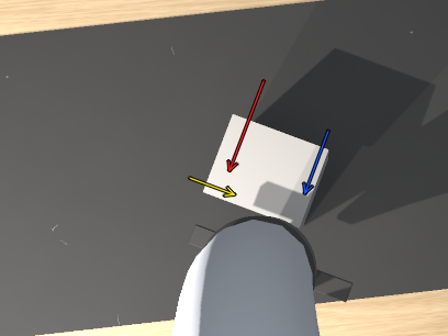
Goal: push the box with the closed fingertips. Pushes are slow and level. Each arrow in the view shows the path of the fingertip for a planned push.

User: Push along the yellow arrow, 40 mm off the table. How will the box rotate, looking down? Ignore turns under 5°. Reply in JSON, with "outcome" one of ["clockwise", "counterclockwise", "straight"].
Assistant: {"outcome": "counterclockwise"}

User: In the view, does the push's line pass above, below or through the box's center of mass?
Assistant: Below it

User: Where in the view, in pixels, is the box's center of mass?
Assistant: [270, 174]

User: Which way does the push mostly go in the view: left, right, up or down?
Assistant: right

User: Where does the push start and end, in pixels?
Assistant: From [189, 178] to [234, 194]
